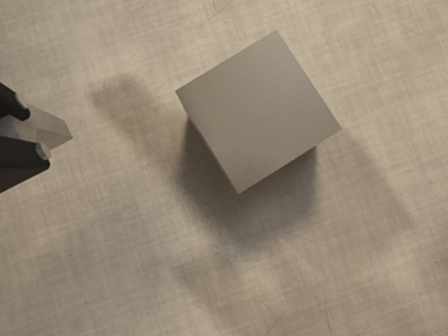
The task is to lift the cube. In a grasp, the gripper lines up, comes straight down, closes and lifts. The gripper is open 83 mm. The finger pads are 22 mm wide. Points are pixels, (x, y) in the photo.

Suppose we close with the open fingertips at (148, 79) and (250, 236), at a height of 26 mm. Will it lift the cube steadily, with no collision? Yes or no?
Yes
